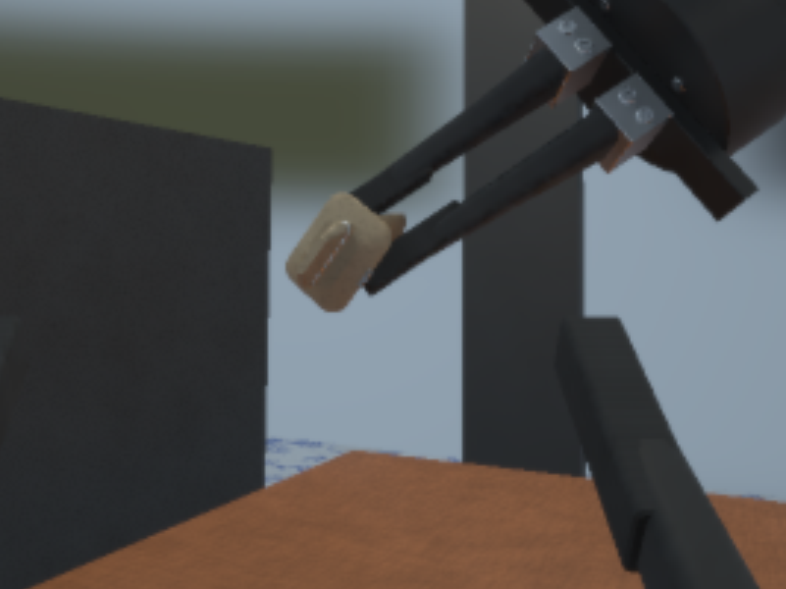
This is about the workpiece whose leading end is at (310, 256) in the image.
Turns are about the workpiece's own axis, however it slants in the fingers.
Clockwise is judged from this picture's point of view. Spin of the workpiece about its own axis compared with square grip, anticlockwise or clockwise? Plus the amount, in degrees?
14 degrees anticlockwise

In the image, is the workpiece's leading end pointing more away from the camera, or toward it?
toward

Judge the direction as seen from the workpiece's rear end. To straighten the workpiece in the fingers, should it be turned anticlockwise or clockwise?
anticlockwise

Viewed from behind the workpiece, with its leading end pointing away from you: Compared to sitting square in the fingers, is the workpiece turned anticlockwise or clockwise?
clockwise
